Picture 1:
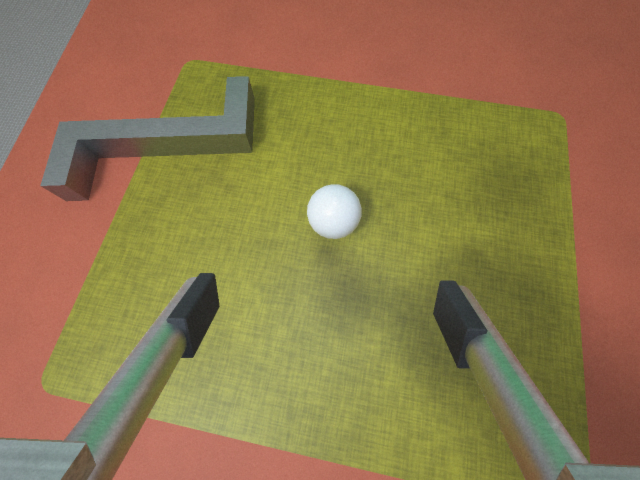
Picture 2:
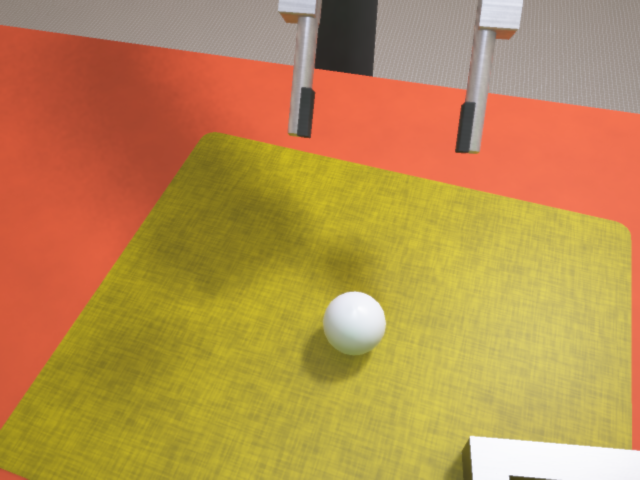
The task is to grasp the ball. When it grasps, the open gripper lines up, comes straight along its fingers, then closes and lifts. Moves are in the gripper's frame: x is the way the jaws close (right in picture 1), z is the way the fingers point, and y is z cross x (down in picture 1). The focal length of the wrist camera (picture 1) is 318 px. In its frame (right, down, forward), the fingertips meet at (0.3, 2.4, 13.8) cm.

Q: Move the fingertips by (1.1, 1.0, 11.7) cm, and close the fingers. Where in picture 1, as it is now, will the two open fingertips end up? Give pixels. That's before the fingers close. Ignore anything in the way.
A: (282, 216) and (403, 219)

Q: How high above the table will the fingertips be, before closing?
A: 2.2 cm

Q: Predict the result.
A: It's held firmly, and lifts cleanly.

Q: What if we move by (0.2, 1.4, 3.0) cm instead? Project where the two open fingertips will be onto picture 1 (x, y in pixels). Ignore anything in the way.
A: (242, 280) and (418, 286)

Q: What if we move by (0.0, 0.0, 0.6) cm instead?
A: (222, 282) and (431, 289)

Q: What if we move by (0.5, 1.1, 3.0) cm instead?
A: (247, 276) and (424, 282)

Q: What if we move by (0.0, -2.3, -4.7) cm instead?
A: (152, 319) and (502, 331)

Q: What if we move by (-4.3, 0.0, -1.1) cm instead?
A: (104, 302) and (335, 310)

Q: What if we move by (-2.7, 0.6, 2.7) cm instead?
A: (184, 270) and (365, 275)

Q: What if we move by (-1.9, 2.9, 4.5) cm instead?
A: (217, 286) and (373, 291)

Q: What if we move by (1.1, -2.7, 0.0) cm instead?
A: (236, 234) and (475, 240)
